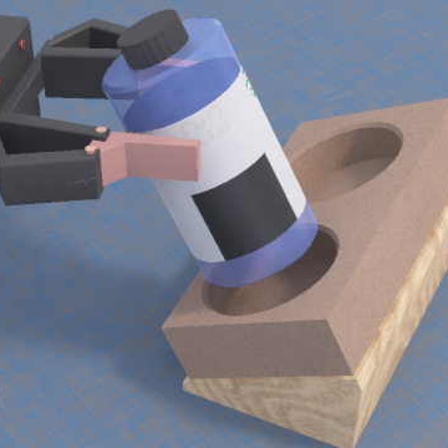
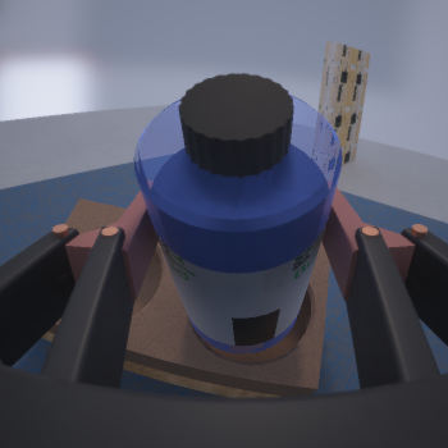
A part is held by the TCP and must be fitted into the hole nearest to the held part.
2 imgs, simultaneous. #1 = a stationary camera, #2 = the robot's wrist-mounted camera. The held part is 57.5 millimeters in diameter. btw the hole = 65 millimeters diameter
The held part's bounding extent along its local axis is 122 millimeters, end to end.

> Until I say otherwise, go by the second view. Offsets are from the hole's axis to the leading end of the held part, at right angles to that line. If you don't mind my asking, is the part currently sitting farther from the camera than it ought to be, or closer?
closer
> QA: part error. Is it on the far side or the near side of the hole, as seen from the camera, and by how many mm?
Near side, 2.2 mm
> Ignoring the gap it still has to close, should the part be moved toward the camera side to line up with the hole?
No
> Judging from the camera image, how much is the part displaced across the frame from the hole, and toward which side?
4.5 mm toward the left
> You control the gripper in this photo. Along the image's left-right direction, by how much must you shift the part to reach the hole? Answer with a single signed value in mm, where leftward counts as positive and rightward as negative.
-4.5 mm
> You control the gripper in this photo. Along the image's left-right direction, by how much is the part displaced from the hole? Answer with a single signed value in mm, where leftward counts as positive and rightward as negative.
+4.5 mm
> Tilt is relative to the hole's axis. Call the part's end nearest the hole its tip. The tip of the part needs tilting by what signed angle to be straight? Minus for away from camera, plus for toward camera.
+2°
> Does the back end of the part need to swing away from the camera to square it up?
Yes
